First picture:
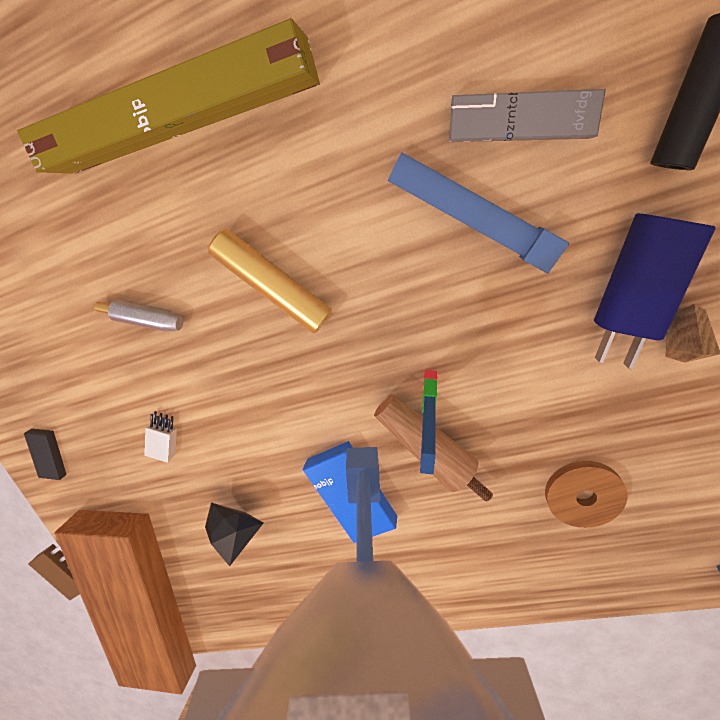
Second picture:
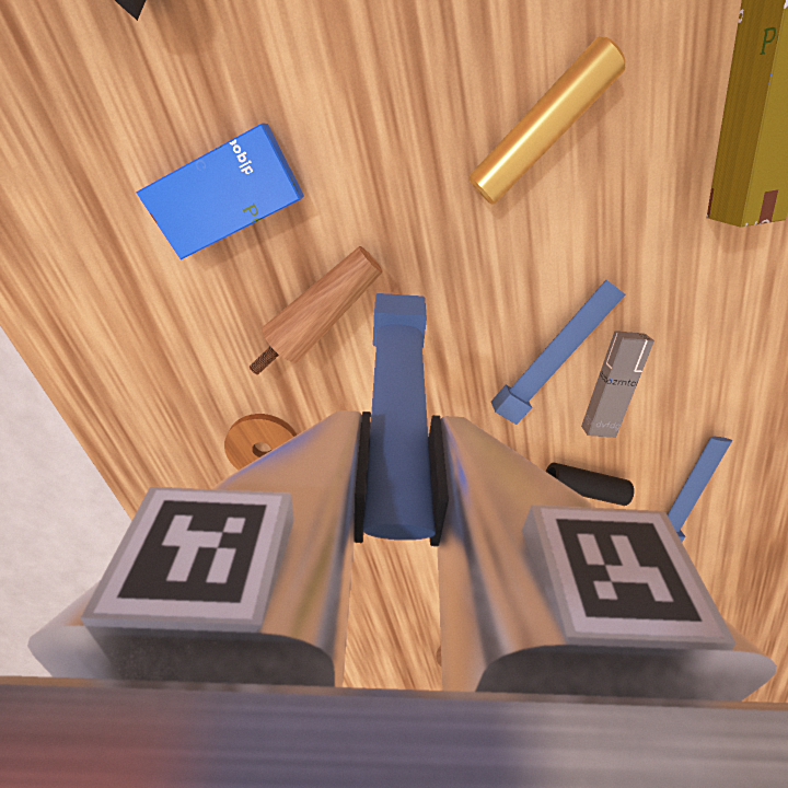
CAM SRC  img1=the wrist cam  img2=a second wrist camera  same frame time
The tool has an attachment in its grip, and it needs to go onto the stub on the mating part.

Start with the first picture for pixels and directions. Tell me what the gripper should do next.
Tilt the attachment's tail end 10° left, pivoting on its leading end. Roll it 4° clockwise, as seen from its tail end. Move the attachment 22.9 mm right and 3.8 mm toward the camera. Then guide it straight on.
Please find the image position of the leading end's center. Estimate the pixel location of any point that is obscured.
[362, 463]
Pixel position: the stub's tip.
[427, 464]
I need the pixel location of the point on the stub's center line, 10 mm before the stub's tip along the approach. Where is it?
[427, 481]
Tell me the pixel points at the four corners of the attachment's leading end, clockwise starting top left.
[346, 447], [377, 446], [378, 479], [349, 481]
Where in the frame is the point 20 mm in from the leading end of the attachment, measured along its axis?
[363, 501]
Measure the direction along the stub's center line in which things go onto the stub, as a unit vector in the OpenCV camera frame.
[0.16, -0.37, 0.92]
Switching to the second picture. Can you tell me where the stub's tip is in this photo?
[396, 377]
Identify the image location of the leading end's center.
[399, 310]
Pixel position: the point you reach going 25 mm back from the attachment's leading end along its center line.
[399, 357]
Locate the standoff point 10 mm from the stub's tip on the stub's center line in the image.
[396, 392]
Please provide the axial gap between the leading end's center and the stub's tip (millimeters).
1.2
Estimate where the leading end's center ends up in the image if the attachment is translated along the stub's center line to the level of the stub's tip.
[399, 309]
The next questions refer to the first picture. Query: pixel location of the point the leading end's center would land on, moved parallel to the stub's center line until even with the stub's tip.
[363, 462]
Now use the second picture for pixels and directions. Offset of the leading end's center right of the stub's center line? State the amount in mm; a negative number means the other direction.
+2.7
